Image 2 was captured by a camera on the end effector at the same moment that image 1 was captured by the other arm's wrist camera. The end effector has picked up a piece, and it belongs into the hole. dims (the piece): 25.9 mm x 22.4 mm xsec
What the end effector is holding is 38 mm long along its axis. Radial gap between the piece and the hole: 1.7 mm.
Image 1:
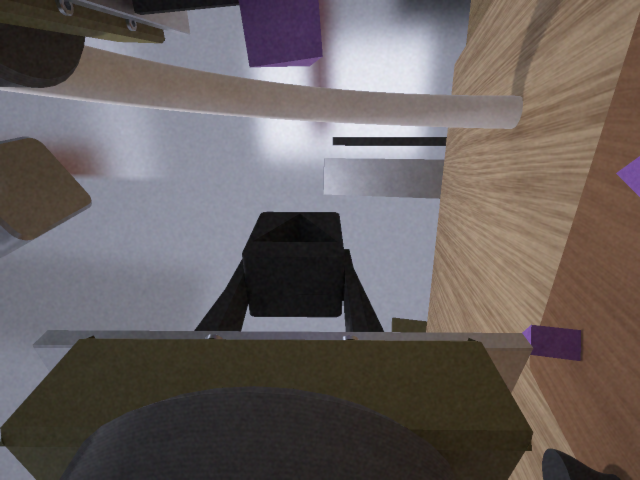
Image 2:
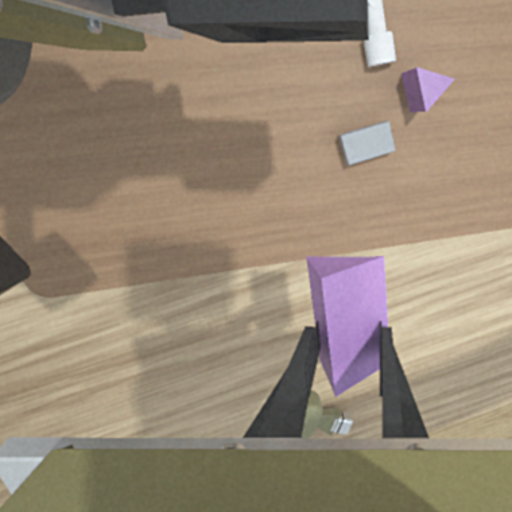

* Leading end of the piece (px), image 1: (293, 63)
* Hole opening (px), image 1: (296, 231)
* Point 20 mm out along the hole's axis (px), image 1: (295, 182)
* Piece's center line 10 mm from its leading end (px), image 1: (290, 28)
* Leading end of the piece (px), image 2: (337, 263)
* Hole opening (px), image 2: (282, 33)
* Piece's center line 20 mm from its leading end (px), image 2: (343, 323)
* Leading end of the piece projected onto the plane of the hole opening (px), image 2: (323, 33)
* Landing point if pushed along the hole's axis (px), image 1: (298, 221)

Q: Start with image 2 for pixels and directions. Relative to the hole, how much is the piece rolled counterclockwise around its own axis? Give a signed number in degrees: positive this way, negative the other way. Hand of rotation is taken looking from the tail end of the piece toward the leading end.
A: -19

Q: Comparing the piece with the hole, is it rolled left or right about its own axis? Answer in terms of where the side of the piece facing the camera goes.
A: Right

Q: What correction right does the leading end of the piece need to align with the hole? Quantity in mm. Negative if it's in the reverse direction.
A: -10

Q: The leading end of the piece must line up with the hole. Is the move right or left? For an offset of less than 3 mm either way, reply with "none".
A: Left

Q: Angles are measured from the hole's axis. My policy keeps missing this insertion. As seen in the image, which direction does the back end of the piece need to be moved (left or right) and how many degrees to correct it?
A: Left, 2 degrees

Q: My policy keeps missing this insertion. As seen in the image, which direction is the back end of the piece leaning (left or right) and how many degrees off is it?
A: Right, 2 degrees

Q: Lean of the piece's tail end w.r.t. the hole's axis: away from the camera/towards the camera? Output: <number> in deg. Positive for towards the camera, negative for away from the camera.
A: +6

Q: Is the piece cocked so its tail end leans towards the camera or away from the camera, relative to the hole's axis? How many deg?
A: 6 deg towards
